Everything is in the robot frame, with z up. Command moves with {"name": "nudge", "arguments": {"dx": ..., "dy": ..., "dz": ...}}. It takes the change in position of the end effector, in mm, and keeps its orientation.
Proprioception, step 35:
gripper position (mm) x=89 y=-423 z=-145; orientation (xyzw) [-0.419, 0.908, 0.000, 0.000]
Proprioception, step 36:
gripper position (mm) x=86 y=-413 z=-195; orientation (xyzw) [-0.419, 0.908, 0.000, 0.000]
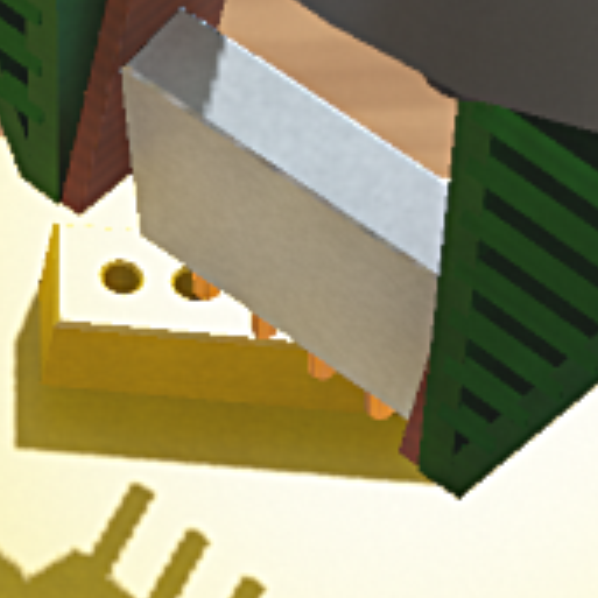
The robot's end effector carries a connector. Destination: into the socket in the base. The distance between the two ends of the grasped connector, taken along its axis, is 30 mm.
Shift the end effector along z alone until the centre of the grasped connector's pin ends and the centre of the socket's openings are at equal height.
{"name": "nudge", "arguments": {"dx": 0, "dy": 0, "dz": -4}}
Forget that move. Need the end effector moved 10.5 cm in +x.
{"name": "nudge", "arguments": {"dx": 105, "dy": 0, "dz": 0}}
